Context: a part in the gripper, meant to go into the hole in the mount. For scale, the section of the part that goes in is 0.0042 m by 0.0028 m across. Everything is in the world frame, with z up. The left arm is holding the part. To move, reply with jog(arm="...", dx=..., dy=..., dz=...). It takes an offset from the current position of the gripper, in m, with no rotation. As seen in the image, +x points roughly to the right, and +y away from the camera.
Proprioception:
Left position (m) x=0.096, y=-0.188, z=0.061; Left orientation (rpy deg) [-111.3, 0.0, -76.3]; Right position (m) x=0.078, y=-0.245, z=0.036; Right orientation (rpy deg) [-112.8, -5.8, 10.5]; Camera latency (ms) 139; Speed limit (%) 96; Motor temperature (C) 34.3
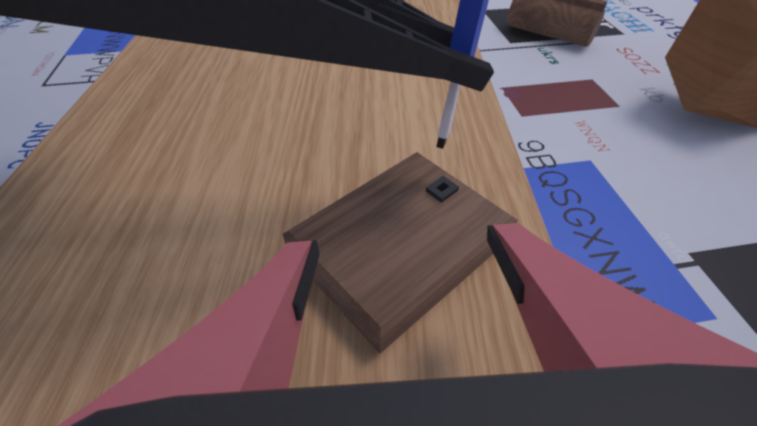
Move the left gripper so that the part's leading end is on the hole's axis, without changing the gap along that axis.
jog(arm="left", dx=0.003, dy=-0.009, dz=0.000)

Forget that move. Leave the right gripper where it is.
jog(arm="right", dx=0.000, dy=0.000, dz=0.000)
